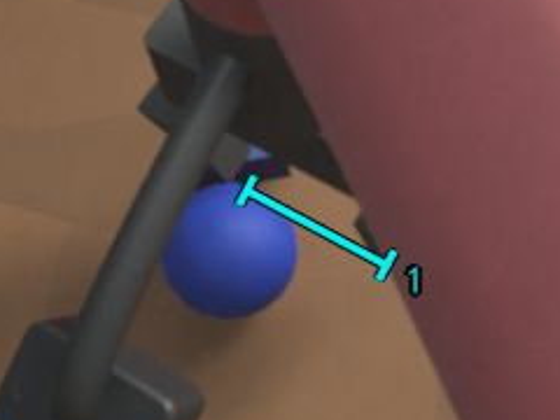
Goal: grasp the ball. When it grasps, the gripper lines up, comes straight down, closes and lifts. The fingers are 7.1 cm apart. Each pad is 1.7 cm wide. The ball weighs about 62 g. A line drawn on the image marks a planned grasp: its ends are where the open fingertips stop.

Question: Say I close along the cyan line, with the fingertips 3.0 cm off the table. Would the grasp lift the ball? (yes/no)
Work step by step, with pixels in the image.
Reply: Open fingertips: [246, 190] and [386, 265]
Way in: a finger hits the ball at [230, 187].
Answer: no
